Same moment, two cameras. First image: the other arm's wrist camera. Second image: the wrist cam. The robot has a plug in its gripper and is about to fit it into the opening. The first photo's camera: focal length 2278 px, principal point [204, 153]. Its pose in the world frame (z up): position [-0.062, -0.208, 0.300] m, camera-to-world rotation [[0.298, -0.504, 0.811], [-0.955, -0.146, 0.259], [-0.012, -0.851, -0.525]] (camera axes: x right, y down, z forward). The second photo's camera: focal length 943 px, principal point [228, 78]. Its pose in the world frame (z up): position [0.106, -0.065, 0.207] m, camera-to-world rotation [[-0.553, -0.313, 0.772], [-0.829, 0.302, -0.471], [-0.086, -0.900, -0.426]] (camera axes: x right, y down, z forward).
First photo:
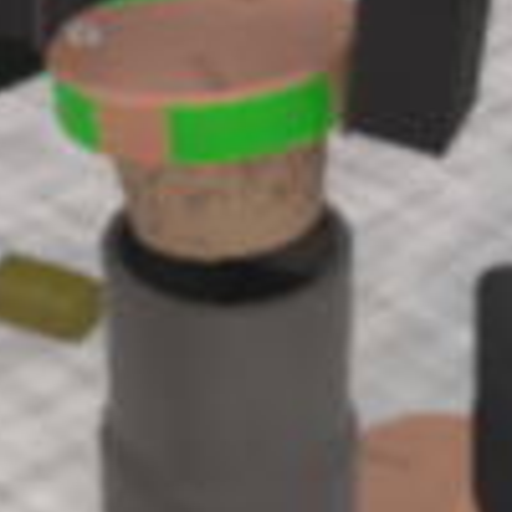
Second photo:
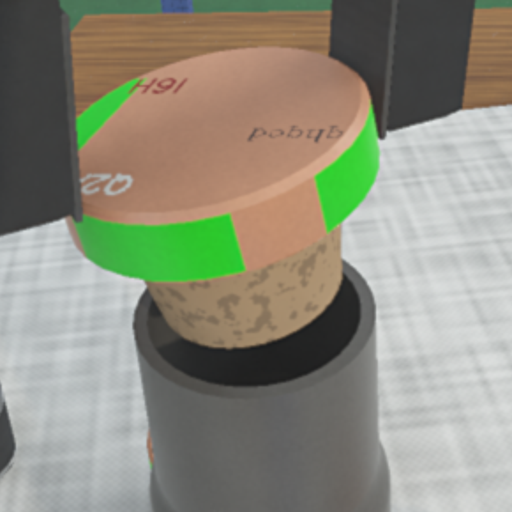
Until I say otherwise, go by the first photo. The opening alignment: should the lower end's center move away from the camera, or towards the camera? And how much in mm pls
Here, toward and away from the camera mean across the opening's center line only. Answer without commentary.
0.1 mm towards
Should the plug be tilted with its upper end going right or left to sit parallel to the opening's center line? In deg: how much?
6° right
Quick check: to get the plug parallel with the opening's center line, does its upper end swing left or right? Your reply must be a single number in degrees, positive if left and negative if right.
-6
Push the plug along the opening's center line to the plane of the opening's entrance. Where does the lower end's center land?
[228, 240]
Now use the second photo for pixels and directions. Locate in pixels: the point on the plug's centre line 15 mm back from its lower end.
[228, 200]
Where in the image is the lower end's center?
[250, 281]
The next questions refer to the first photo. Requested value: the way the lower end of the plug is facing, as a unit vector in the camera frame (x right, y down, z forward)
[0.11, 0.90, 0.43]
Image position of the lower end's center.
[227, 211]
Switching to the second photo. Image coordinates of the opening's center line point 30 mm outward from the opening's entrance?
[237, 138]
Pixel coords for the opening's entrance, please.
[253, 309]
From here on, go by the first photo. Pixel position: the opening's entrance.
[227, 241]
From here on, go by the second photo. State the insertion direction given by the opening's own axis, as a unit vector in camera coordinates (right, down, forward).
[0.09, 0.90, 0.43]
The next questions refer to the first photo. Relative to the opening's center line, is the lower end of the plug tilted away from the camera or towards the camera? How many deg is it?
6° towards
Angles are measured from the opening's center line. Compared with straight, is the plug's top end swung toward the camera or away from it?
The top end is swung away from the camera.
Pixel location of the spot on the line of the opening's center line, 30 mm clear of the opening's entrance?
[226, 63]
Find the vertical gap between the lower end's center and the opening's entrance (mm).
5.2
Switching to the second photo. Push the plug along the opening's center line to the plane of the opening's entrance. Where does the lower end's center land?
[253, 308]
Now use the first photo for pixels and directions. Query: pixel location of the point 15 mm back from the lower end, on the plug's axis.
[216, 118]
